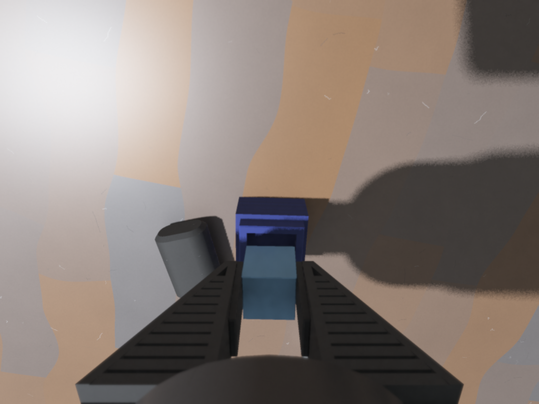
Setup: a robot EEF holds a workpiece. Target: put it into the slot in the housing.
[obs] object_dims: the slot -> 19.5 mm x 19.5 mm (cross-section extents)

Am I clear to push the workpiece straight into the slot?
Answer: Not yet. Move the workpiece 3.5 mm to the near side. Then guide it straight in.

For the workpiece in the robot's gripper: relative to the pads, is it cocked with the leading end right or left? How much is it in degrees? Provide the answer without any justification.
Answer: 2° right

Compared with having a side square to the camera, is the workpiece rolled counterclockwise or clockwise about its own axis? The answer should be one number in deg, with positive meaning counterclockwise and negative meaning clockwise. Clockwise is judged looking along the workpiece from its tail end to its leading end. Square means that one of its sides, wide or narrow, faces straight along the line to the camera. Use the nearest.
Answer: 2

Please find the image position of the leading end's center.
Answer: (270, 265)

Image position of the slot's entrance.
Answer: (270, 255)

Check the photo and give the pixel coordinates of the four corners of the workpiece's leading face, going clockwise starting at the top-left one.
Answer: (246, 245), (294, 246), (293, 285), (247, 284)

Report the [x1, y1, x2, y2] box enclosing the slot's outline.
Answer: [246, 232, 296, 276]

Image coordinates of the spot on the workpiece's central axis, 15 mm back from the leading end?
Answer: (269, 290)

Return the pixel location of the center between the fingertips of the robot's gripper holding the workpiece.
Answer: (269, 277)

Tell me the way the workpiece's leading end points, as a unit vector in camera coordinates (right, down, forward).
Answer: [0.03, -0.42, 0.91]

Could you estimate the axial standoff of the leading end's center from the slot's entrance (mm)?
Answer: 2.2

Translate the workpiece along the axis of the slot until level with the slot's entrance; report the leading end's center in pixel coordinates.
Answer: (270, 262)
